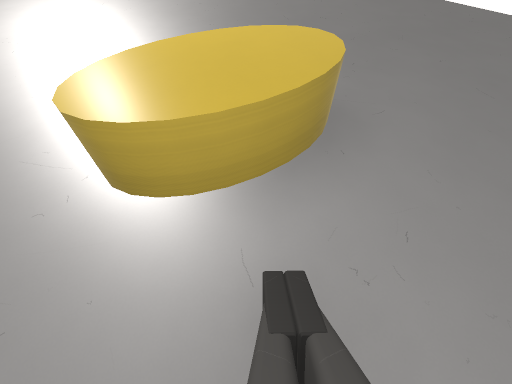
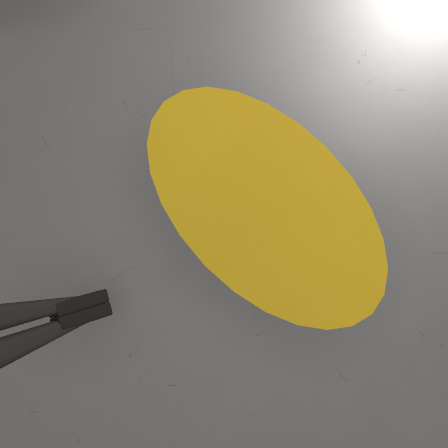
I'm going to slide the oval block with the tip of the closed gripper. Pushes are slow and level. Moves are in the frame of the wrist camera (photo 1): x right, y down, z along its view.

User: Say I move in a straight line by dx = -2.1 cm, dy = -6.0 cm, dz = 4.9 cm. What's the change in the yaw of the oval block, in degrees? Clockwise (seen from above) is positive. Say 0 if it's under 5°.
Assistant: 0

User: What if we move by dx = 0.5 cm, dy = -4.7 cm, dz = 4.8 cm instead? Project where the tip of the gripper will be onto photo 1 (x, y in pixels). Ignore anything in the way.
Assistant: (283, 169)

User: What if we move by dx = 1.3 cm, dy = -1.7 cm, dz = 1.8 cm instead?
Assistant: (309, 233)

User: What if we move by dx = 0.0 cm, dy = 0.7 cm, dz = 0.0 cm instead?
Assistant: (283, 311)

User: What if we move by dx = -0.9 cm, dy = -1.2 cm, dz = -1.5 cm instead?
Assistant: (257, 269)
